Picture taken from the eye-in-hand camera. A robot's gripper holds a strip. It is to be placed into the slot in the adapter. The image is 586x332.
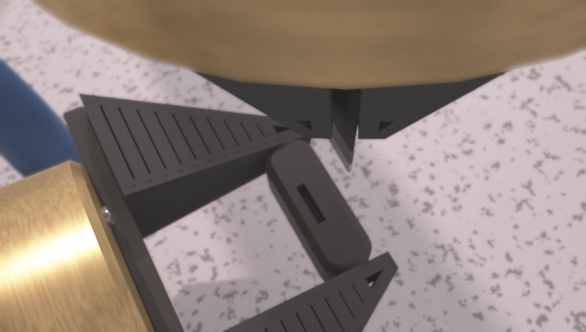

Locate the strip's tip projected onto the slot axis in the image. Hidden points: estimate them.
(309, 164)

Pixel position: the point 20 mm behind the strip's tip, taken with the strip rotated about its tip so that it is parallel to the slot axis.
(342, 107)

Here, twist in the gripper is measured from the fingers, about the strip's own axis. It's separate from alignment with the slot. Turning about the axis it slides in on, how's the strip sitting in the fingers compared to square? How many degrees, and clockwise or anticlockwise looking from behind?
30 degrees anticlockwise

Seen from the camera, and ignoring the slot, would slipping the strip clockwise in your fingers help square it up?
Yes

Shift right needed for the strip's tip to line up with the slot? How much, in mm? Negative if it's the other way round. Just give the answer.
-6

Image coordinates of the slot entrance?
(310, 203)

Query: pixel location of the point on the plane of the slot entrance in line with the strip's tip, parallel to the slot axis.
(335, 193)

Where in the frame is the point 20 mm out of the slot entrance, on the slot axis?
(309, 172)

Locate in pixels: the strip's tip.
(338, 153)

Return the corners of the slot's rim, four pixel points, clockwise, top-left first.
(296, 187), (303, 183), (325, 219), (318, 223)

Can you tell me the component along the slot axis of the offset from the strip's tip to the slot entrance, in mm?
25 mm

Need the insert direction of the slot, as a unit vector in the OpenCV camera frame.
[0.04, 0.41, 0.91]

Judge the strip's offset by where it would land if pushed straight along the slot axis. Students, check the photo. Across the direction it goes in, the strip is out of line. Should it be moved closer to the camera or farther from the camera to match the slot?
Closer

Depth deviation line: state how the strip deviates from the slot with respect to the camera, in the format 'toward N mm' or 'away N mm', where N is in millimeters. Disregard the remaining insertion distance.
away 3 mm

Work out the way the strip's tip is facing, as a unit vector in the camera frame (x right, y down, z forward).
[0.03, 0.43, 0.90]
